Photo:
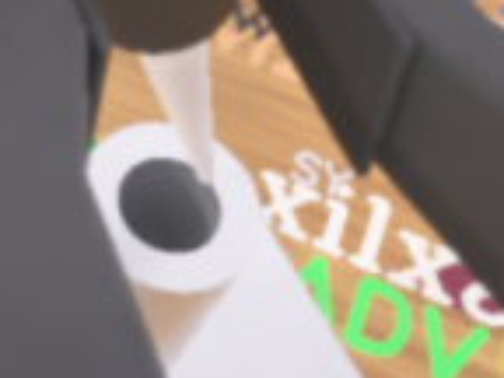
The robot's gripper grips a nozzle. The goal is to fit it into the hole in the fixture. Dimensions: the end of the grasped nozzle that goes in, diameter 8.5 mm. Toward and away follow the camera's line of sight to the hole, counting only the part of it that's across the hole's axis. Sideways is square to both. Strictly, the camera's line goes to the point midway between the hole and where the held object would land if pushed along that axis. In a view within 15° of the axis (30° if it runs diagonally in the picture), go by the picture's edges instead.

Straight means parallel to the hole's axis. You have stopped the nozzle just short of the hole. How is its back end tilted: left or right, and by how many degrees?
Left, 14°
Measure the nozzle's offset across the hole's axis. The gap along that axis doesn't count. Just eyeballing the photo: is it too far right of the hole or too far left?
It's too far right.
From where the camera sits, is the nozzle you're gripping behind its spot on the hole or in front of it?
Behind
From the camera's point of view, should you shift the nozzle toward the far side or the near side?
The near side
